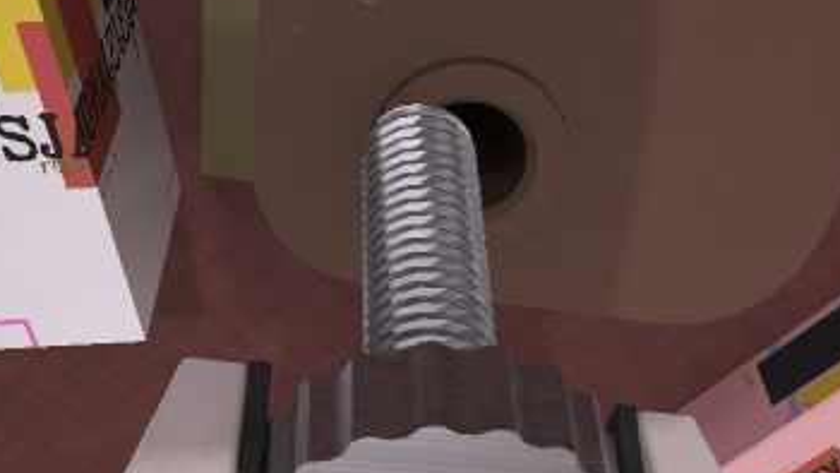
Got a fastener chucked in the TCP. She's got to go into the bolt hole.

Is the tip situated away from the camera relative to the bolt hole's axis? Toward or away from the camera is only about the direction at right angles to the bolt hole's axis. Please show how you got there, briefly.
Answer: Tip at (419, 152), bolt hole at (468, 164)
Gap along the axis ≈ 1.4 mm
Pushed straight in, it lands at (418, 143)
Its miss has a component of 25.5 px toward the camera
Scale that way ≈ 10.42 px/mm
Offset = 25.5 / 10.42 = 2.4 mm
So: no

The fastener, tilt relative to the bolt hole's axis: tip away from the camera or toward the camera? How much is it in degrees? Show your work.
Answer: If it were straight, the fastener would be seen about 29° from end-on
It's seen about 35° from end-on
Its tail end leans 35 - 29 = 6° away from the camera, so its tip points toward the camera
So: 6 degrees toward

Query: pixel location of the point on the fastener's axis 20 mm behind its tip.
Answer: (428, 311)

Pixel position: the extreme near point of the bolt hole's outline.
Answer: (464, 106)

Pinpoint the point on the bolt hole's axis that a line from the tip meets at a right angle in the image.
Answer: (469, 173)

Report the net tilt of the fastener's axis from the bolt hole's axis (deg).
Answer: 6

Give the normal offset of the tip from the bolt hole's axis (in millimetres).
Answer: 4.9
